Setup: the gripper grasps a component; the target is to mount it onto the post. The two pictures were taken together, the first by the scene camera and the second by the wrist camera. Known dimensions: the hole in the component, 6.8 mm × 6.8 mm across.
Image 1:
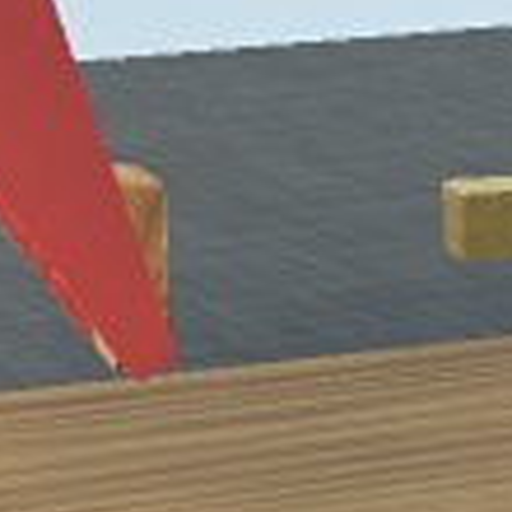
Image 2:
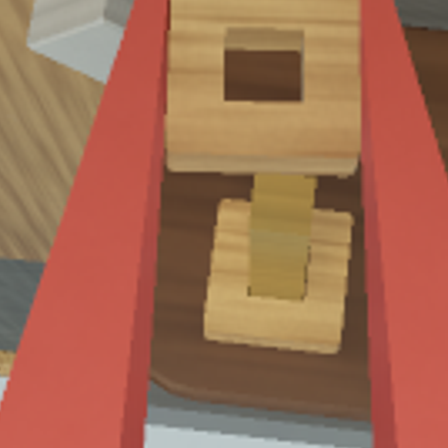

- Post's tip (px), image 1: (453, 221)
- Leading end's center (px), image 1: (156, 263)
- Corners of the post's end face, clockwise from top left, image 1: (443, 180), (463, 194), (463, 262), (444, 247)
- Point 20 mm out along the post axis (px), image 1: (239, 237)
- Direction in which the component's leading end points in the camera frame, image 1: [0.93, -0.07, 0.36]
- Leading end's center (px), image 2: (261, 86)
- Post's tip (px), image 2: (282, 203)
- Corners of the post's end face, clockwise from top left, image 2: (255, 170), (316, 177), (309, 236), (248, 229)
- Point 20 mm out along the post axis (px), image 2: (286, 134)
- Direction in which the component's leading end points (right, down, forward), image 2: [-0.06, 0.39, 0.92]
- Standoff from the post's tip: 27.9 mm
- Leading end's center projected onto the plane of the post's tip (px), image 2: (260, 189)
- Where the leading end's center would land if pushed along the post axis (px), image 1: (461, 239)

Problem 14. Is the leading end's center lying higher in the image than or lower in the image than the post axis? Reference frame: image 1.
Lower

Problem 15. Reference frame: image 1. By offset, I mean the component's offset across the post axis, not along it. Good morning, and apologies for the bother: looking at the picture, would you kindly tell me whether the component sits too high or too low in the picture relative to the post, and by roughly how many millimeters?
Too low, by 1.7 mm

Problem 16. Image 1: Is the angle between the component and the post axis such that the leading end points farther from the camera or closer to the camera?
Closer

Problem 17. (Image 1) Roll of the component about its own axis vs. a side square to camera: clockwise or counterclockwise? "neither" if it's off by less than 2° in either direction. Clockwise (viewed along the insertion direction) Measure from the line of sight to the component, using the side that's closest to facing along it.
Clockwise

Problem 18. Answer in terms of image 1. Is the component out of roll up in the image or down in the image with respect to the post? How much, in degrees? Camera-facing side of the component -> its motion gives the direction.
Up, 6°

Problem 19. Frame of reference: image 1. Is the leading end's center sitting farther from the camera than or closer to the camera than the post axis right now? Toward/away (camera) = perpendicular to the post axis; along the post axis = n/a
Closer

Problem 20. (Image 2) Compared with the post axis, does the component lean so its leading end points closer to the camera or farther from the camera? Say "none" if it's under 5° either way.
none
